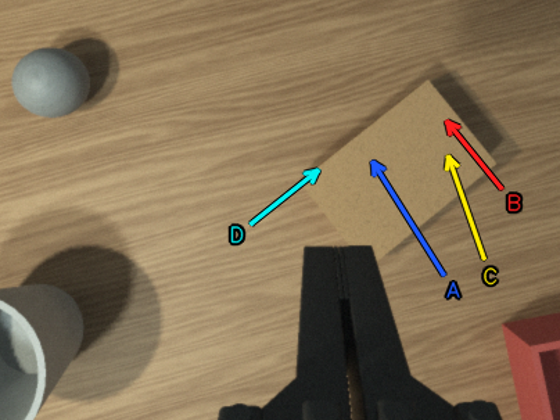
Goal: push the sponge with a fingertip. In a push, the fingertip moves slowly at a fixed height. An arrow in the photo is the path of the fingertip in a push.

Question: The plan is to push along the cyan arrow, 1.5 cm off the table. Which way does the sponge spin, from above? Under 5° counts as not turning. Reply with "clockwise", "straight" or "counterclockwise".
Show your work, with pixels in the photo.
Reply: The push goes from (251, 223) to (317, 170).
In the photo, it goes mostly right.
The center of mass is at (394, 172).
The push's line passes above the center of mass.
Pushing right, above the center of mass, turns it clockwise.
Answer: clockwise
